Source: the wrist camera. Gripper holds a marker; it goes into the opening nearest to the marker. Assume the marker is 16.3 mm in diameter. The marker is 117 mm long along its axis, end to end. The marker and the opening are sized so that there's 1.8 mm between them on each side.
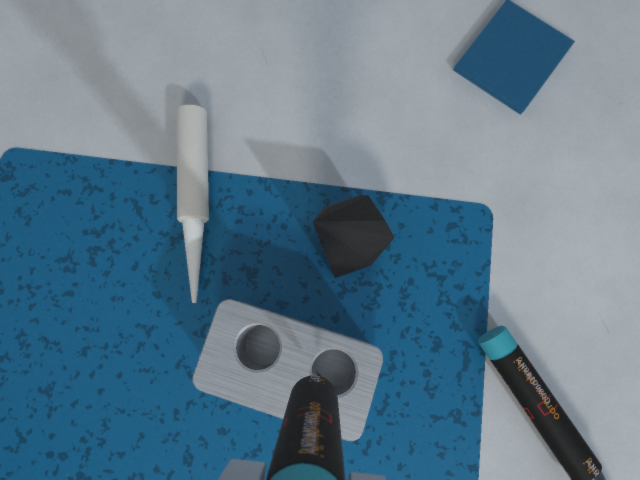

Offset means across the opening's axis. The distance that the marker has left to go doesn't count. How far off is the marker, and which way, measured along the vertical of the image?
0.7 mm toward the top
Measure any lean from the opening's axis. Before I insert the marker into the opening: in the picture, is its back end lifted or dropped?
Dropped
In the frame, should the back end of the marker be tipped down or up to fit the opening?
up
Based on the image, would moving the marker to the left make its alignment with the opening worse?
Yes
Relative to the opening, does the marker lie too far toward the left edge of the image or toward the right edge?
It lies too far toward the left edge.
